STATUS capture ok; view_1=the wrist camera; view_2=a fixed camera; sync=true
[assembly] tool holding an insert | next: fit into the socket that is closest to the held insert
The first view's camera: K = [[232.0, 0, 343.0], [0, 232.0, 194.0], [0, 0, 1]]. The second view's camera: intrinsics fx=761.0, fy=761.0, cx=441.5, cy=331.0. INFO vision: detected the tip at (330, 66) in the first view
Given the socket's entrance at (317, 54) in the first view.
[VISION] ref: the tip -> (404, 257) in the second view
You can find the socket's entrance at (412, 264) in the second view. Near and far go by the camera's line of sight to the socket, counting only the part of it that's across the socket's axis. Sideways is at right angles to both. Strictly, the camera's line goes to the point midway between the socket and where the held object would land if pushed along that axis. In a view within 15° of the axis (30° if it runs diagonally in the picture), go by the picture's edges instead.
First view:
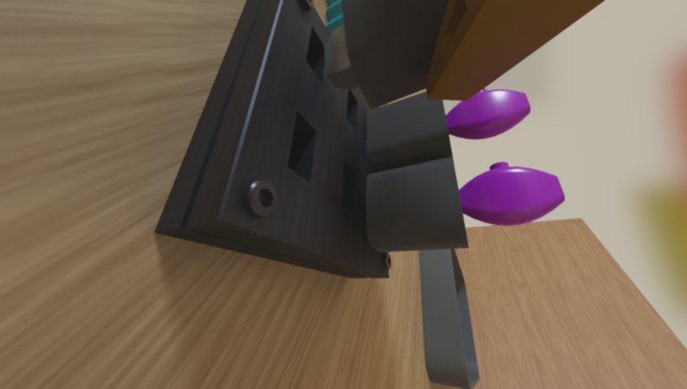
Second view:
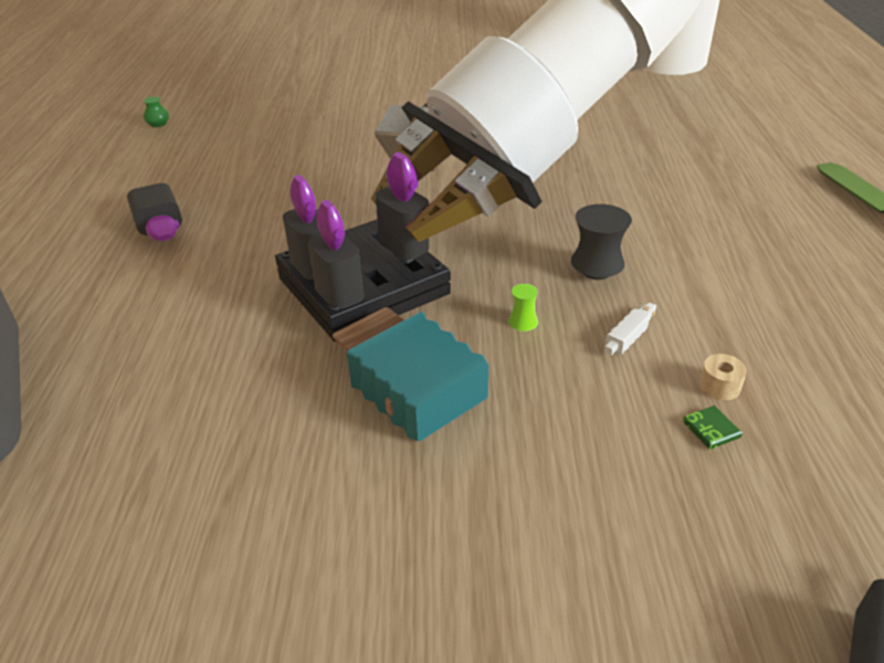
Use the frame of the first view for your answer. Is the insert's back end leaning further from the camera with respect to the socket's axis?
yes
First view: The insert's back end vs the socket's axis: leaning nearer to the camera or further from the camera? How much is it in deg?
further, 2°
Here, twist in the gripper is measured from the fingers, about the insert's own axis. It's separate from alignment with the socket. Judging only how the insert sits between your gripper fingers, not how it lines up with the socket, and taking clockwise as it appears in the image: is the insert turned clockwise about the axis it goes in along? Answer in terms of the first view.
No
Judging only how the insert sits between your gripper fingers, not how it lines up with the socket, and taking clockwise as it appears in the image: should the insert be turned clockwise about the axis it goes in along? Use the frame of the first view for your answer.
Yes
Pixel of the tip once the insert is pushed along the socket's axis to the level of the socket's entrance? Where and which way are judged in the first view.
(320, 71)
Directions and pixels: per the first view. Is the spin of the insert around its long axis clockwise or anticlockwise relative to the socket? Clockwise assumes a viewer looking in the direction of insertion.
anticlockwise
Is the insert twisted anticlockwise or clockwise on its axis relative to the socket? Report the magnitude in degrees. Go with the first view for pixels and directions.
anticlockwise, 10°
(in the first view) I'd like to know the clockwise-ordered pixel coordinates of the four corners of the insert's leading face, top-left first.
(324, 45), (333, 59), (335, 87), (326, 75)
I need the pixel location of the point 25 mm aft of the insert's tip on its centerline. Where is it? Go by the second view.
(402, 219)
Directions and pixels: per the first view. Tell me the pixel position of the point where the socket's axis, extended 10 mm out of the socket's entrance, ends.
(349, 37)
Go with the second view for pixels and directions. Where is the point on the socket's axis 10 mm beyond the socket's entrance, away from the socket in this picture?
(411, 248)
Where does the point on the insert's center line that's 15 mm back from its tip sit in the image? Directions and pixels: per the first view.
(382, 40)
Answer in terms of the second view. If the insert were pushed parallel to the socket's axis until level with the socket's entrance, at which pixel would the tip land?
(404, 262)
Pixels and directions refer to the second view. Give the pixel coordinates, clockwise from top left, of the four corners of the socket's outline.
(399, 260), (410, 255), (424, 268), (413, 272)
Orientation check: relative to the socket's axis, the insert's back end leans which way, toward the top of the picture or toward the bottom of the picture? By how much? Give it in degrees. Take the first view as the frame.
up, 1°
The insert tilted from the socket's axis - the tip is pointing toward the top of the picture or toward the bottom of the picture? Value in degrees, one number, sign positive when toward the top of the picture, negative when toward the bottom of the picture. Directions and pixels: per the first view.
-1
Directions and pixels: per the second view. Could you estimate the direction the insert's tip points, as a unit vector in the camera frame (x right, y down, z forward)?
[0.00, 0.74, 0.67]
